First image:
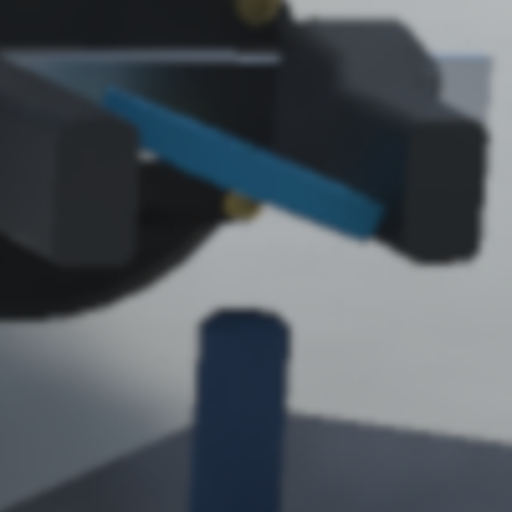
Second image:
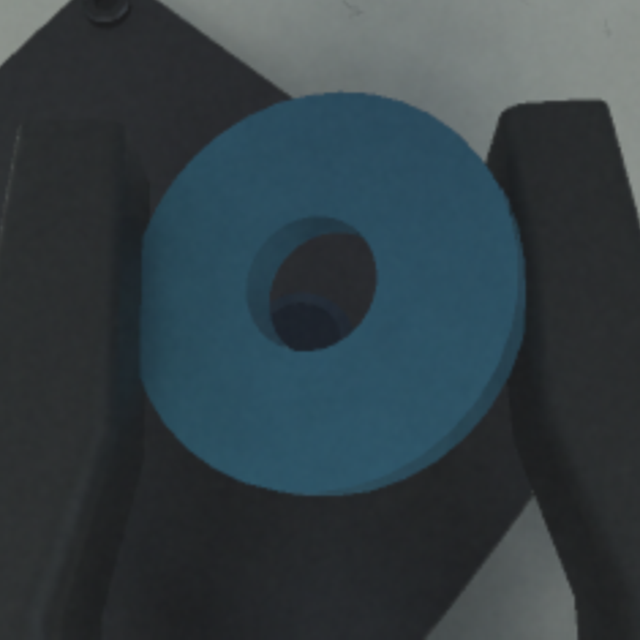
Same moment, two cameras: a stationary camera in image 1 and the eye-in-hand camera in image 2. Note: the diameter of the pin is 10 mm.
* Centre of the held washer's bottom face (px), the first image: (229, 184)
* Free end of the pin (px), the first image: (246, 313)
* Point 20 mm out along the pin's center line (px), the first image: (257, 125)
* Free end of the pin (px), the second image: (301, 340)
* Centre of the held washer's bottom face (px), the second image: (330, 296)
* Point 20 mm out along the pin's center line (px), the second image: (292, 274)
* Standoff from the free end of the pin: 13.7 mm
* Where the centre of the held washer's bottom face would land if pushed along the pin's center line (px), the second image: (331, 339)
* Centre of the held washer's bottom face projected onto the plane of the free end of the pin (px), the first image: (221, 313)

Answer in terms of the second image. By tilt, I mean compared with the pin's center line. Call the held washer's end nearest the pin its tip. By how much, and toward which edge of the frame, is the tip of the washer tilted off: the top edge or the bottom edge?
2° toward the top edge

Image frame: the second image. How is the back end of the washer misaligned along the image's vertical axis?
Tilted down

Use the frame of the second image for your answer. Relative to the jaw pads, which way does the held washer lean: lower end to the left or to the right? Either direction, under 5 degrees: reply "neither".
Right

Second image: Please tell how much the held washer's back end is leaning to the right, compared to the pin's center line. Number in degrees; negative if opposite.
-21

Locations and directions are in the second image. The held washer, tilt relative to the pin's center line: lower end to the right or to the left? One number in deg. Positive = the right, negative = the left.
21

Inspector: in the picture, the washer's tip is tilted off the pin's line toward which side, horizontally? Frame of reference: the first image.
Left
